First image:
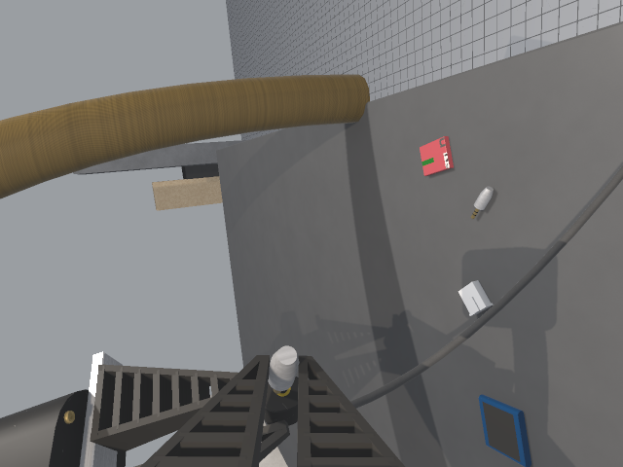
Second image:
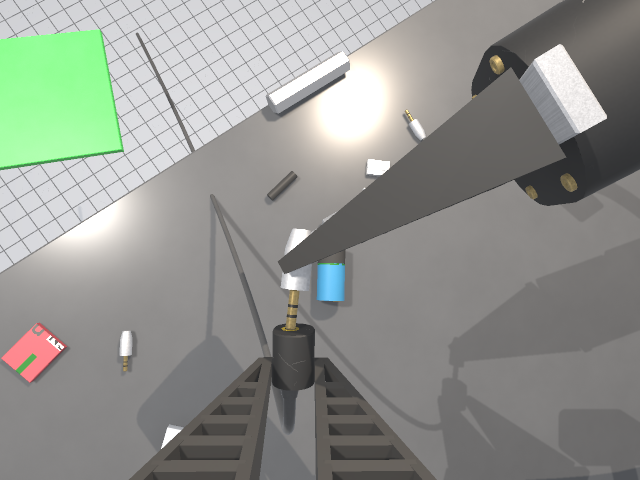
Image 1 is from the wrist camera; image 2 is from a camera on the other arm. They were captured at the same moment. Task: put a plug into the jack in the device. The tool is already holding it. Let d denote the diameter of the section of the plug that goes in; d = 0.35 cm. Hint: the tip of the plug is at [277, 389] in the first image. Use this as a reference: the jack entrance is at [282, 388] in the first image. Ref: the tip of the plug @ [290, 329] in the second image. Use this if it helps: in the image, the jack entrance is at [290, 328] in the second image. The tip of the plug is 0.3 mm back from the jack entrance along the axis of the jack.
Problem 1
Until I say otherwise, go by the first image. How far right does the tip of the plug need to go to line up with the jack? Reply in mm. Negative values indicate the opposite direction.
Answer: 2.1

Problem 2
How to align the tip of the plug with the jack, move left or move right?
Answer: Right

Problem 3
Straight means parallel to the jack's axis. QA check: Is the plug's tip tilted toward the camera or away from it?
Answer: The tip is tilted 5° away from the camera.

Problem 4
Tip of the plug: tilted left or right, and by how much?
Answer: Left by 7°

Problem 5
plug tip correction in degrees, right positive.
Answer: 7
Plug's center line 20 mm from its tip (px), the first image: [282, 371]
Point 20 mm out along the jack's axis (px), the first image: [281, 366]
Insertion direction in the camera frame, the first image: [-0.03, 0.69, 0.72]
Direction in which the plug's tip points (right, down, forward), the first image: [-0.16, 0.63, 0.76]
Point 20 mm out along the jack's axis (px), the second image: [291, 272]
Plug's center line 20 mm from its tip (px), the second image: [296, 271]
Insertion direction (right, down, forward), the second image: [-0.01, 1.00, 0.04]
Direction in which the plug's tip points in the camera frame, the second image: [-0.11, 0.99, -0.06]
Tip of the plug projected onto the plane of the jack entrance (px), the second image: [290, 330]
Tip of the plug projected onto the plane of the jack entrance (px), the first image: [277, 390]

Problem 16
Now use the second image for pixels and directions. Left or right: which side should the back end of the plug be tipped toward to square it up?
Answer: Left
